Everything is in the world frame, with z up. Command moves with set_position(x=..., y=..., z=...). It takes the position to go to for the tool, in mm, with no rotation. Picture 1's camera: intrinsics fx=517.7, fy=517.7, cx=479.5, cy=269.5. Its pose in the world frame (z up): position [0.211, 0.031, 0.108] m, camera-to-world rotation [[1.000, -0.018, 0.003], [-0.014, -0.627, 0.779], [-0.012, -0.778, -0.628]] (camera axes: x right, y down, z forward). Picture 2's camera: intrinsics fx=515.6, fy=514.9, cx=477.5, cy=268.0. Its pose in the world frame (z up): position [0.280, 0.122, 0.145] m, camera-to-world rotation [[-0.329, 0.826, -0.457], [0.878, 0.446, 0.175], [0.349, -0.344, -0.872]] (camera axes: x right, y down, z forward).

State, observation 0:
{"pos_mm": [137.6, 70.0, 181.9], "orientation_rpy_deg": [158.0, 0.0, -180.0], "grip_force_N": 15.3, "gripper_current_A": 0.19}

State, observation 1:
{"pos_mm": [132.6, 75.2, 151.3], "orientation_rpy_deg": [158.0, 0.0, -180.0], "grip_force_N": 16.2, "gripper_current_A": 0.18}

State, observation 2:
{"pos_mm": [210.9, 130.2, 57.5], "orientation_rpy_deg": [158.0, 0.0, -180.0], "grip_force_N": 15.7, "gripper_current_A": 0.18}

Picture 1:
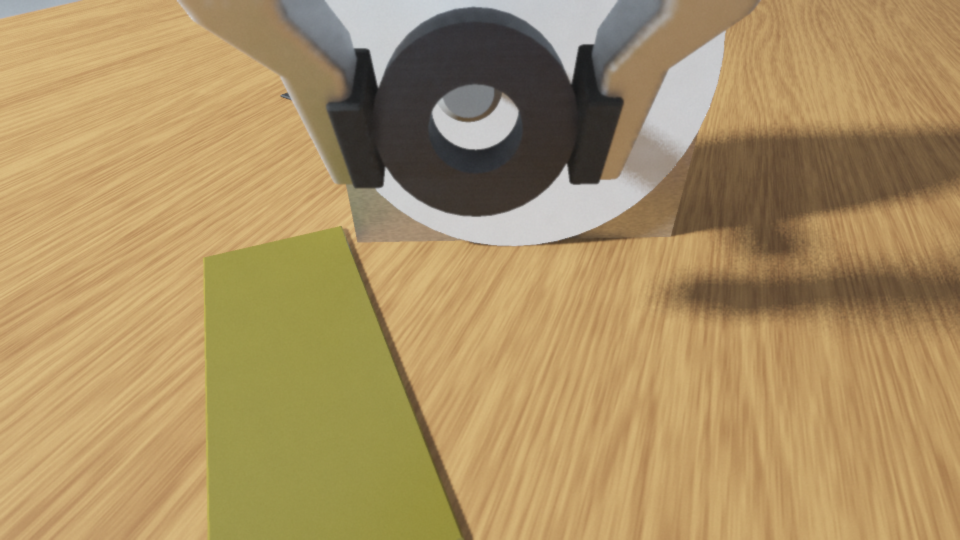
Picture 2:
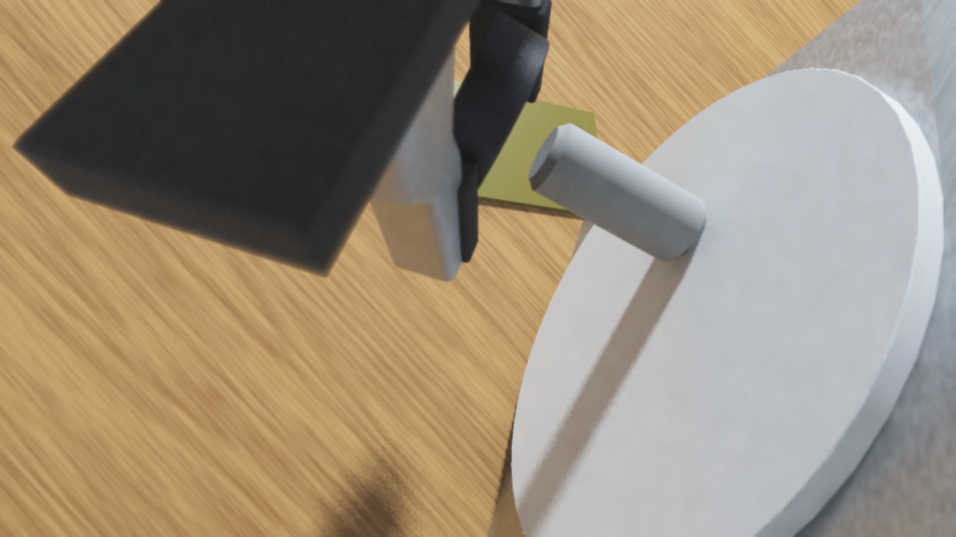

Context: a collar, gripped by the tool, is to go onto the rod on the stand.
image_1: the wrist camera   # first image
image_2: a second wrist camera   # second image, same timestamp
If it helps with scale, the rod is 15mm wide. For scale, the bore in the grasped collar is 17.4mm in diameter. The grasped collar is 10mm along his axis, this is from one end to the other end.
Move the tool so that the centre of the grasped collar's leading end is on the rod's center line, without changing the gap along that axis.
set_position(x=209.4, y=130.2, z=57.4)

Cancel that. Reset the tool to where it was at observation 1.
set_position(x=132.6, y=75.2, z=151.3)

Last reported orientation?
[158.0, 0.0, -180.0]

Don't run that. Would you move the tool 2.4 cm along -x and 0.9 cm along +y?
set_position(x=186.9, y=139.2, z=57.5)
